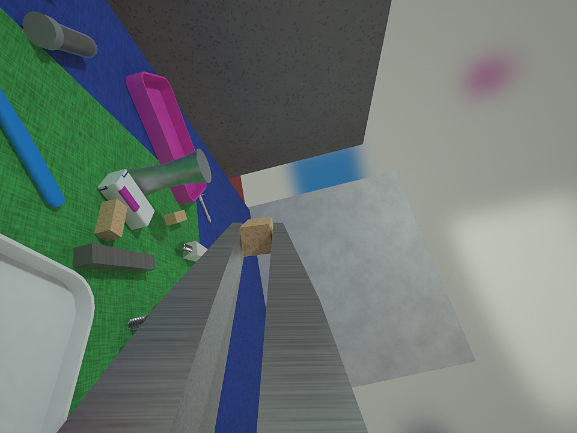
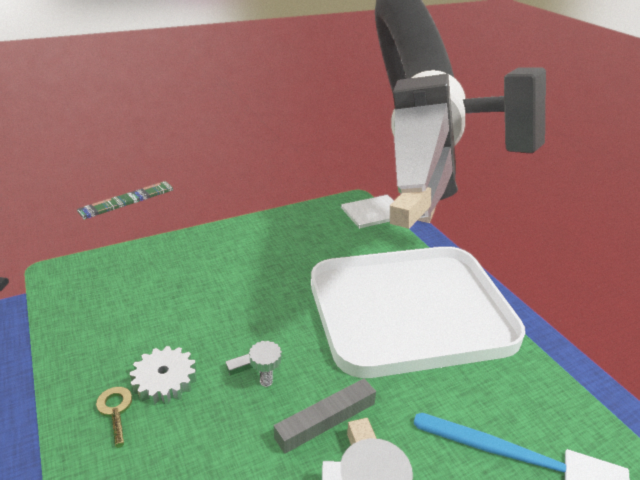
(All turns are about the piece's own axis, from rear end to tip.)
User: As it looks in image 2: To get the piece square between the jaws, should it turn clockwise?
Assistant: No

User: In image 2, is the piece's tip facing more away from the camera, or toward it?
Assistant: Toward

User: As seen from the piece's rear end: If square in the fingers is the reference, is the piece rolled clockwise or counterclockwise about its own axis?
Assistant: Counterclockwise

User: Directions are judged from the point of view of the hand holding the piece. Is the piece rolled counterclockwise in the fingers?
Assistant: Yes
